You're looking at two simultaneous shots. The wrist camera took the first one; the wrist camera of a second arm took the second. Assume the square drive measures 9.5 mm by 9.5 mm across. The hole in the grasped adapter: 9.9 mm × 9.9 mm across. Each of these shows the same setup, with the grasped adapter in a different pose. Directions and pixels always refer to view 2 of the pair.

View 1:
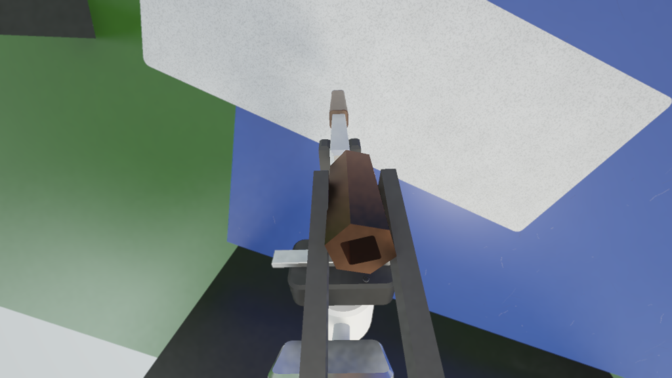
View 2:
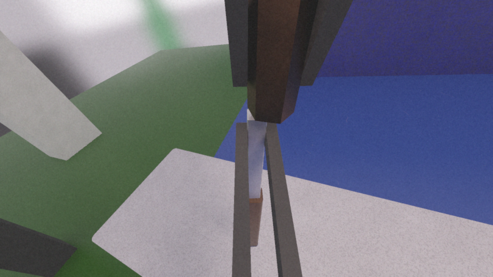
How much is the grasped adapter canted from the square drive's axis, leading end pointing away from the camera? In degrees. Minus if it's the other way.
2

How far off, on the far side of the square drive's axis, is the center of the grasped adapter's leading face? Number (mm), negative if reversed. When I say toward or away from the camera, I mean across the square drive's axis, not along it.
-3

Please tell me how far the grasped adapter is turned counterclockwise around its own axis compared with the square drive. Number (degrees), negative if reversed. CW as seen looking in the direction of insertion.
17

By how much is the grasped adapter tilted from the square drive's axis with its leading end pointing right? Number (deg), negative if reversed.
0

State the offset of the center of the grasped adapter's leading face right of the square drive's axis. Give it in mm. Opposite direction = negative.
6

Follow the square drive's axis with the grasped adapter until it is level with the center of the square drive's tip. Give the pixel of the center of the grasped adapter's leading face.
(269, 114)

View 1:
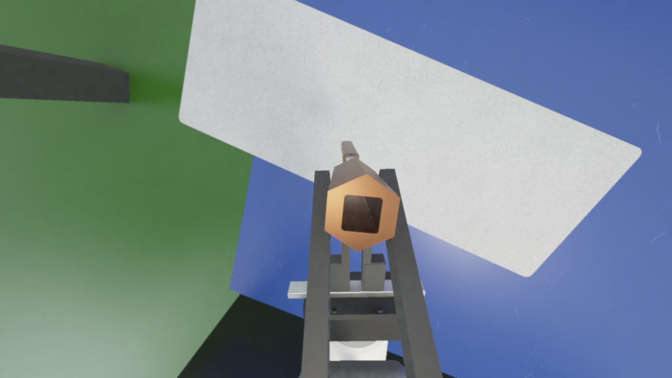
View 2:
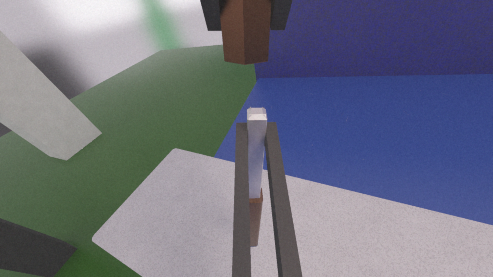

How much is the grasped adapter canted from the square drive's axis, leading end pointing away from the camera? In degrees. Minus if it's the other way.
-5

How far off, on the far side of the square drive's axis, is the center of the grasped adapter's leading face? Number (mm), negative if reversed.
10

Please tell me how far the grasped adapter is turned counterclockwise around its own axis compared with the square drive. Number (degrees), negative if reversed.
-7

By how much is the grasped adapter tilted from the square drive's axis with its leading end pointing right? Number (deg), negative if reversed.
1

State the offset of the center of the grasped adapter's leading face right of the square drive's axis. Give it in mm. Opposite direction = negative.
-5

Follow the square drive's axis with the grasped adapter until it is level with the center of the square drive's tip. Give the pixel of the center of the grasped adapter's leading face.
(247, 100)

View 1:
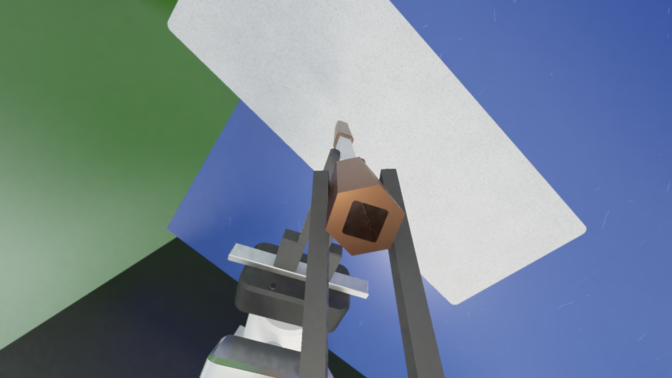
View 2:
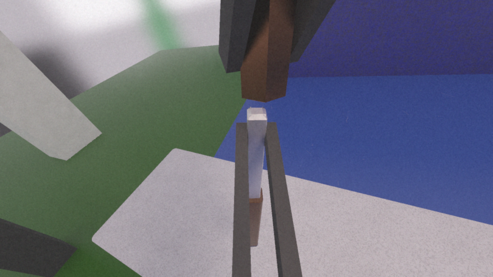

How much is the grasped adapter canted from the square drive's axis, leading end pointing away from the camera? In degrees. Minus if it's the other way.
-5

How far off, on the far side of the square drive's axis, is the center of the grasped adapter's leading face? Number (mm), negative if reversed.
0

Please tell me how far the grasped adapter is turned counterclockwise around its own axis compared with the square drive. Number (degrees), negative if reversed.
2

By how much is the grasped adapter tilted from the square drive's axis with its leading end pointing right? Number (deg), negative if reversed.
2

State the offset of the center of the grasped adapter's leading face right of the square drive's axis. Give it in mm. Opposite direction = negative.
2

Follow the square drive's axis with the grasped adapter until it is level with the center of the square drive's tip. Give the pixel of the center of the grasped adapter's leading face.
(261, 110)

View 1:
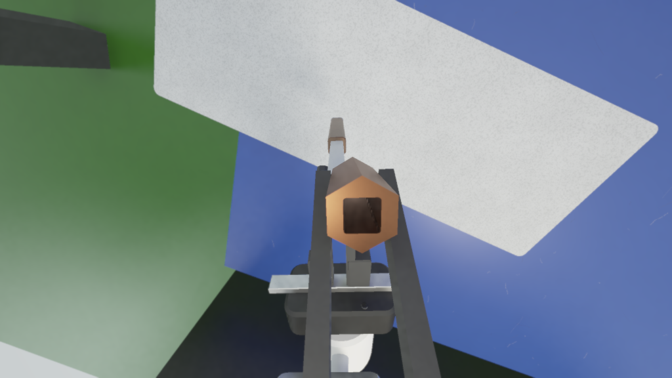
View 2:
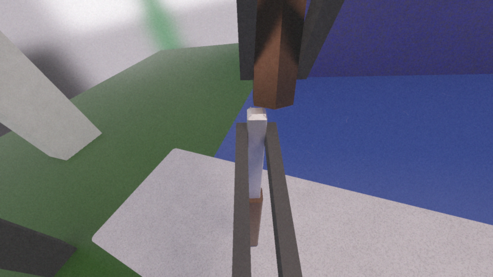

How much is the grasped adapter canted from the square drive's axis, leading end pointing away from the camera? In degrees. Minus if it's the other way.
-11

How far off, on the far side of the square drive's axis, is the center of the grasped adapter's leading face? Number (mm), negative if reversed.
5

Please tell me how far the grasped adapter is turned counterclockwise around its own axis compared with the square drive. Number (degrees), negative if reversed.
0

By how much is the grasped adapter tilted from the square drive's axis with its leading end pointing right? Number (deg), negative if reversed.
2

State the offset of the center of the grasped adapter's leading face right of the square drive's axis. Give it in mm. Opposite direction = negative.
7

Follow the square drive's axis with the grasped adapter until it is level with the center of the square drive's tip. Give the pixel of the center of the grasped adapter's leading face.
(271, 105)

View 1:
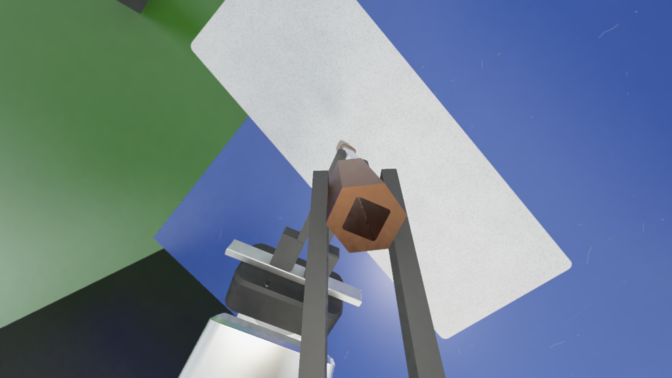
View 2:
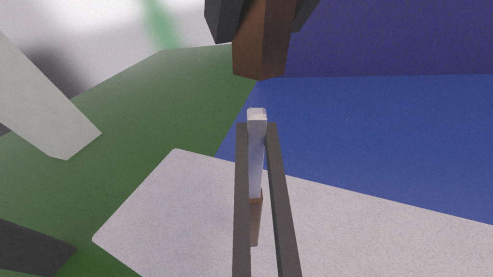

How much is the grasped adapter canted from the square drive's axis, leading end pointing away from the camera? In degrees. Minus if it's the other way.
1

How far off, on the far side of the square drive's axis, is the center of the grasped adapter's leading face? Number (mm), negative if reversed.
-4

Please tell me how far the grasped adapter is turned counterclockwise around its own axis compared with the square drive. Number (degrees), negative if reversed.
1

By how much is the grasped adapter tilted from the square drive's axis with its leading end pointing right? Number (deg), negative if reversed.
-1

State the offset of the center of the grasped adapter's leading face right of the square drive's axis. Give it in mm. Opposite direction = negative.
-1

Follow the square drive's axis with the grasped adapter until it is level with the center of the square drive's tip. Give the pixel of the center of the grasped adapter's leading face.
(255, 115)
